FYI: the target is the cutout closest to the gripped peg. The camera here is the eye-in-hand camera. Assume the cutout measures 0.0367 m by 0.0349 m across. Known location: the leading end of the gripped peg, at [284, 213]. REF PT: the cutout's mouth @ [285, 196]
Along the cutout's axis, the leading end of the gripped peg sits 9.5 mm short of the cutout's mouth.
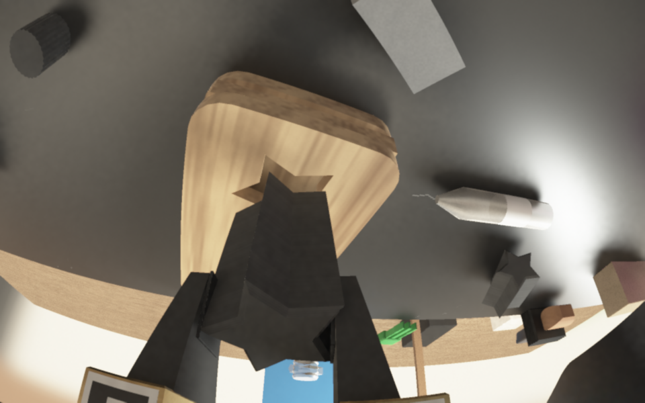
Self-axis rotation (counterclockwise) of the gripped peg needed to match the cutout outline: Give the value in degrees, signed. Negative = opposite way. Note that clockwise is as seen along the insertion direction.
1
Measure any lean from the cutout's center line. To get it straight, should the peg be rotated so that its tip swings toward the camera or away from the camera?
Toward the camera
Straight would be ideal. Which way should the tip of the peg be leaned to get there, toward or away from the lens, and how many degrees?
Toward the lens, 21°
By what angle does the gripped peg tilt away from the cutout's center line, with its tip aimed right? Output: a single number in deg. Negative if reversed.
-1
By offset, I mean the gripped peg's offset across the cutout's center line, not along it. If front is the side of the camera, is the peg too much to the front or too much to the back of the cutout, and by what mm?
Too much to the front, 3 mm.
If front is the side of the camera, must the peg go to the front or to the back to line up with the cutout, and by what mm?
To the back, 3 mm.
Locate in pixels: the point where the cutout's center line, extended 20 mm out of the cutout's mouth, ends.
[279, 244]
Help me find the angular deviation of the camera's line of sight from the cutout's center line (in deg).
48°
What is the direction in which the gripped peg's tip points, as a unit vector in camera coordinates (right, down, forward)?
[-0.06, -0.46, 0.88]
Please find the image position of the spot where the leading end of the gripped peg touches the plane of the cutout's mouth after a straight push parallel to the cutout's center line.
[287, 191]
